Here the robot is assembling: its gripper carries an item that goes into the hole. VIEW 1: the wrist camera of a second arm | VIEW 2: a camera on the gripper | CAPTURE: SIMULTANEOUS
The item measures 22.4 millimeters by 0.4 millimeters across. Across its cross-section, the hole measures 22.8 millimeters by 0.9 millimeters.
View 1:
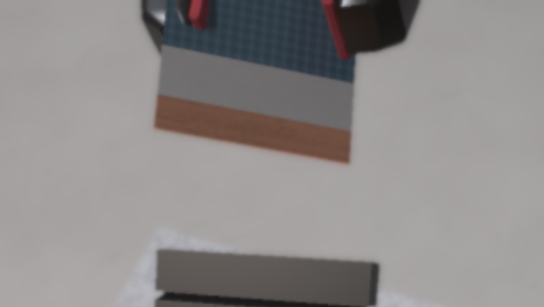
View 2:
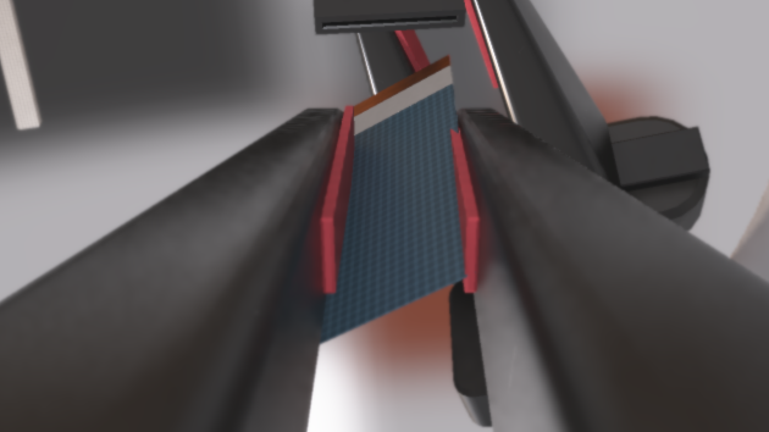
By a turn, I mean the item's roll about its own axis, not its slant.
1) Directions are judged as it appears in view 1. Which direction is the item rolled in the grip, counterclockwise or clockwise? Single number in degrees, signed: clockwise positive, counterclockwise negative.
31.5
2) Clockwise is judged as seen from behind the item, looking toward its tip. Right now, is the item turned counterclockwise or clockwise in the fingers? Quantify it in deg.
31.5° counterclockwise
